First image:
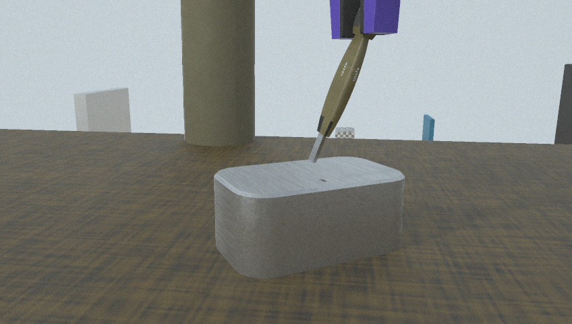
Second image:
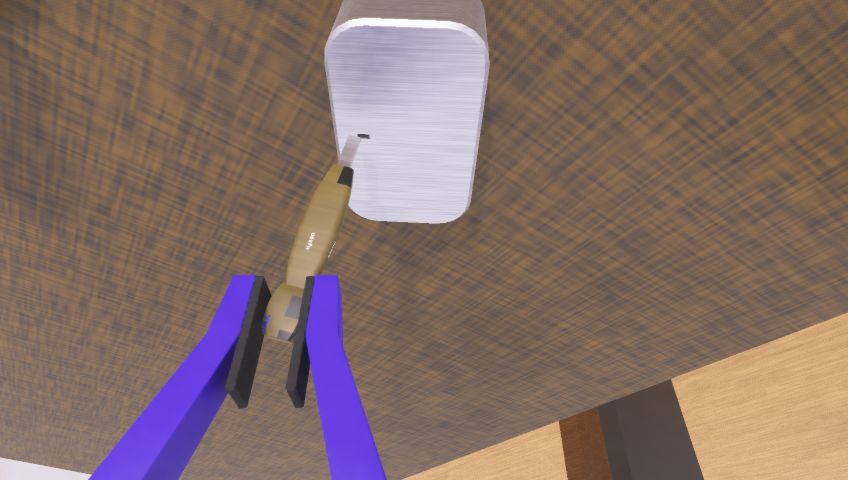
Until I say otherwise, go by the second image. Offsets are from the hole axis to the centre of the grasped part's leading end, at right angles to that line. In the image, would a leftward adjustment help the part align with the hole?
No

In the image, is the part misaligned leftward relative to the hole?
Yes

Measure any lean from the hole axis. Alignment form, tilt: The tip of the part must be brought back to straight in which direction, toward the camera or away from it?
The tip must be brought back 19.2° away from the camera.

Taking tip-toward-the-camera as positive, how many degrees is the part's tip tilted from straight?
19.2 degrees

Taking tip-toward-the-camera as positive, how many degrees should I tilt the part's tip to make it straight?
-19.2 degrees

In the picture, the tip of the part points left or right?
right

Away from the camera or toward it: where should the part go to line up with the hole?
Away from it

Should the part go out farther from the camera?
Yes
